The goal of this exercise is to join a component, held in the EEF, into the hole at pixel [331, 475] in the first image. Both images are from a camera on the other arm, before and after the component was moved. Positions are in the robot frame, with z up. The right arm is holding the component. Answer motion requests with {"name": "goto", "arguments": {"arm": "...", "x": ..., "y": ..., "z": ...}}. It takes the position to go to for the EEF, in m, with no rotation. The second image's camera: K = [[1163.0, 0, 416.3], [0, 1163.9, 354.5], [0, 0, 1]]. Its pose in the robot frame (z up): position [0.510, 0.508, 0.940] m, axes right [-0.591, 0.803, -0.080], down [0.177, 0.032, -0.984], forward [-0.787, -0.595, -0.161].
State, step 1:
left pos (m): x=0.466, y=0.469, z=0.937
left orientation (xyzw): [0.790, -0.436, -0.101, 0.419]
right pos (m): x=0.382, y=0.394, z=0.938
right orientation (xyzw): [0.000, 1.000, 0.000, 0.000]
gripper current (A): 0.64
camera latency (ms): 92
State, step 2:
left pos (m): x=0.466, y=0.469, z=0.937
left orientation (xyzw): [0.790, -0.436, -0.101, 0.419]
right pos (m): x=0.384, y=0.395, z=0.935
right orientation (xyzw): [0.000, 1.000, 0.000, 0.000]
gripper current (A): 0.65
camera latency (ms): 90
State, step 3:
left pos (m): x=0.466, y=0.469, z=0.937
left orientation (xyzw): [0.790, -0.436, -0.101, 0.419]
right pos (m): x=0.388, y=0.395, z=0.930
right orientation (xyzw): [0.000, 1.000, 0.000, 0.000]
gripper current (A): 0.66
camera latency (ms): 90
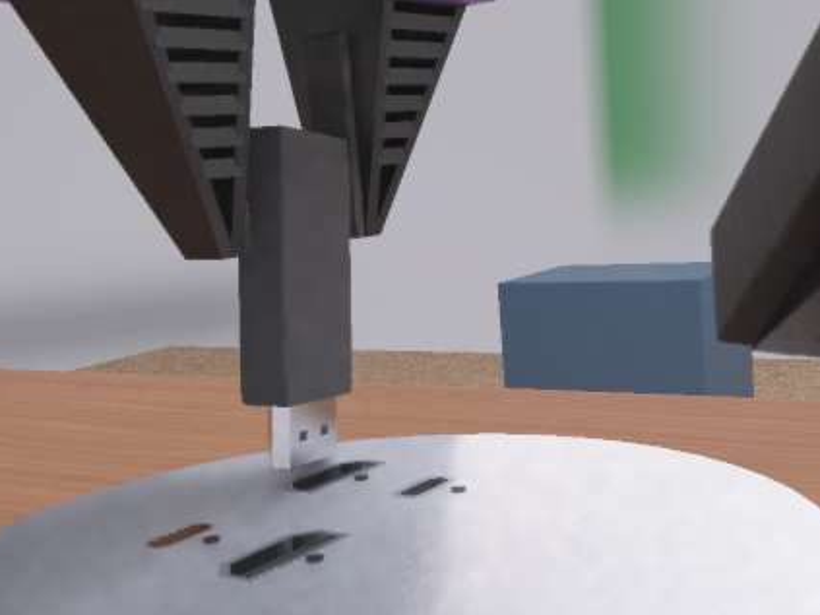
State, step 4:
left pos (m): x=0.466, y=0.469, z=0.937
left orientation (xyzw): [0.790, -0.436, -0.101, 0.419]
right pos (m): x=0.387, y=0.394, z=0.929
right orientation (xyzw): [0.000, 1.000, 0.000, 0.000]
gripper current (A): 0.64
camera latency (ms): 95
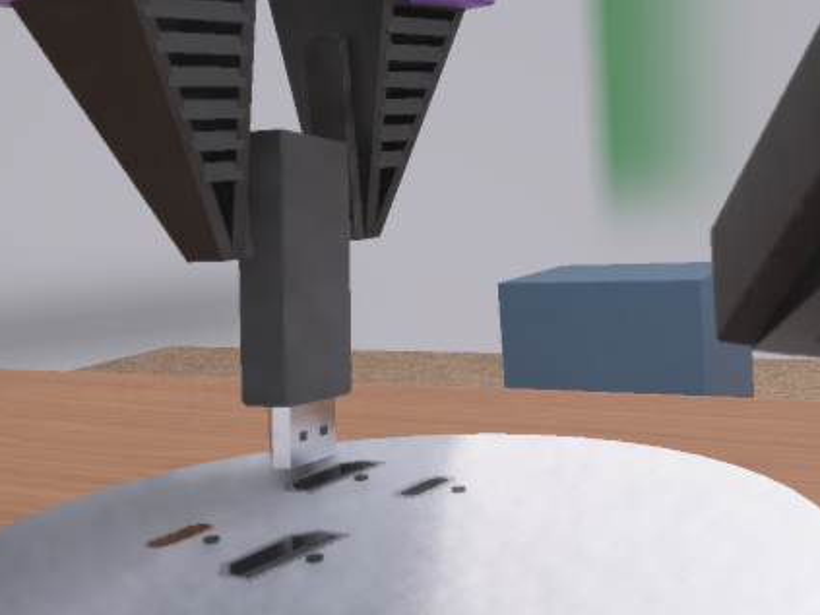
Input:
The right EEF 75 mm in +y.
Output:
{"name": "goto", "arguments": {"arm": "right", "x": 0.387, "y": 0.469, "z": 0.929}}
